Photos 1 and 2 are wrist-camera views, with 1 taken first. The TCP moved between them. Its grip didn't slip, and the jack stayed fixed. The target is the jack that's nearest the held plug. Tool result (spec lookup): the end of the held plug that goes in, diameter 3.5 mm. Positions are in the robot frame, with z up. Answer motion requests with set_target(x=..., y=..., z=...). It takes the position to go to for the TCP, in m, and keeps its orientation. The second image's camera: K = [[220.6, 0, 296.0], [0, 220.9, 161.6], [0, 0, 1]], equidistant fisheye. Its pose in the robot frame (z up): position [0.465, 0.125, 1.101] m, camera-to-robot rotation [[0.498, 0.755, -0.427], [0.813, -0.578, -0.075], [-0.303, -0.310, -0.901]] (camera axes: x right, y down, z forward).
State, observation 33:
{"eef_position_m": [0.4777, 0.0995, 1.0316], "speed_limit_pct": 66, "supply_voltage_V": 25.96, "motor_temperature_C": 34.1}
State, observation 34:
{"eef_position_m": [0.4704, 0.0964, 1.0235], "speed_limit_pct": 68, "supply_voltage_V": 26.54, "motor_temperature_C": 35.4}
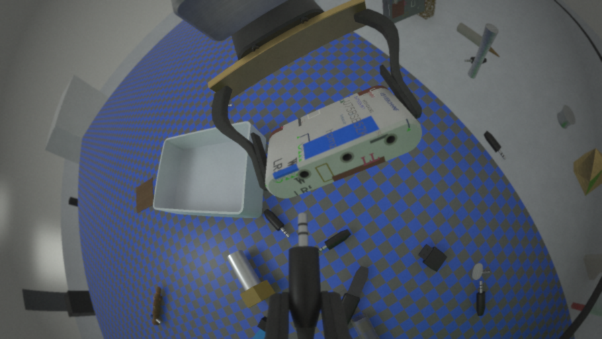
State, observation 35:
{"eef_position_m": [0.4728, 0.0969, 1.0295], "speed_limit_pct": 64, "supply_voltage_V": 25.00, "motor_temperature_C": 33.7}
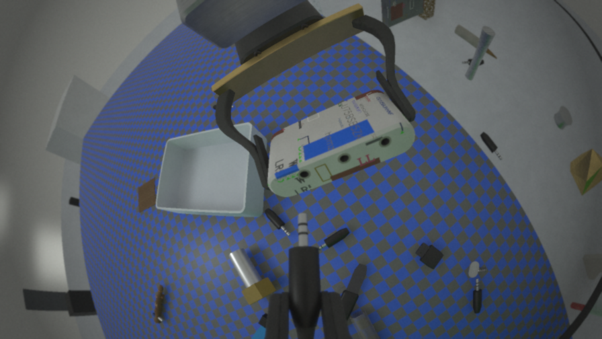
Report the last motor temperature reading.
33.7 C
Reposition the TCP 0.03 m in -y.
set_target(x=0.4728, y=0.0669, z=1.0295)
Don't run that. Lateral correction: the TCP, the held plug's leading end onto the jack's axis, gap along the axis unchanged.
set_target(x=0.4745, y=0.0977, z=1.0268)
